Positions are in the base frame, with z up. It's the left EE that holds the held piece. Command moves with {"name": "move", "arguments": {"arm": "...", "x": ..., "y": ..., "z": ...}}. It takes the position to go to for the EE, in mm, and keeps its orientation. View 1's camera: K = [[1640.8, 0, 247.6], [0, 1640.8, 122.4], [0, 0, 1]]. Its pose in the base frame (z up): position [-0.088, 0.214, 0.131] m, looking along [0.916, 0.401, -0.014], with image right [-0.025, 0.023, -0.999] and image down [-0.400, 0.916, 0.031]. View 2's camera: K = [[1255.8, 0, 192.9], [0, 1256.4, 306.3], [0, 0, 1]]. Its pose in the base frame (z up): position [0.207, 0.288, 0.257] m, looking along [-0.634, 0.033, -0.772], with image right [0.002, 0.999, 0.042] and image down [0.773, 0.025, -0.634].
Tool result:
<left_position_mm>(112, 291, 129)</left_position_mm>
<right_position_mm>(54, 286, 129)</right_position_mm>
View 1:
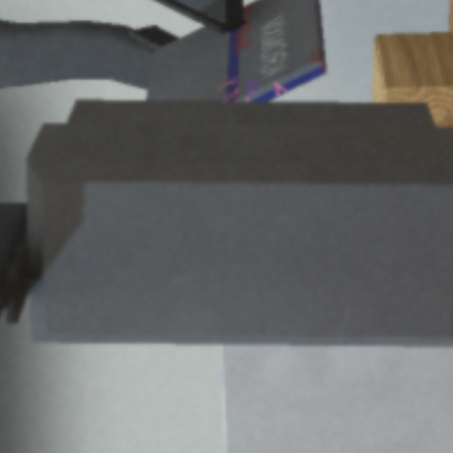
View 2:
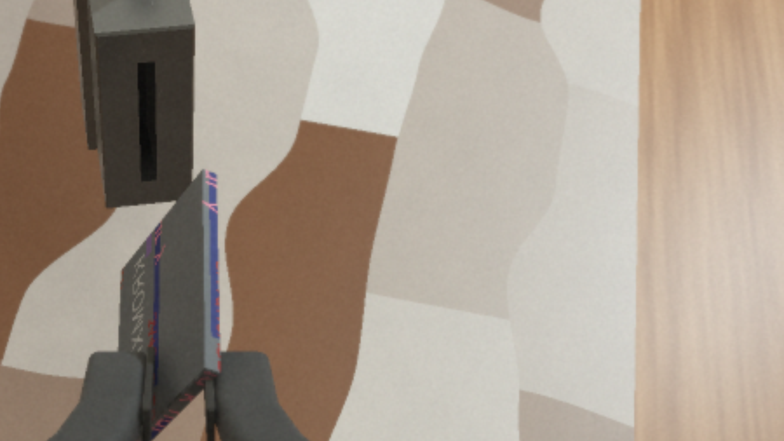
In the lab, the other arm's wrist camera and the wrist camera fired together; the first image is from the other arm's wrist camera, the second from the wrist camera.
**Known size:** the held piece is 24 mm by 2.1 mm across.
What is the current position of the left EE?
(112, 291, 129)
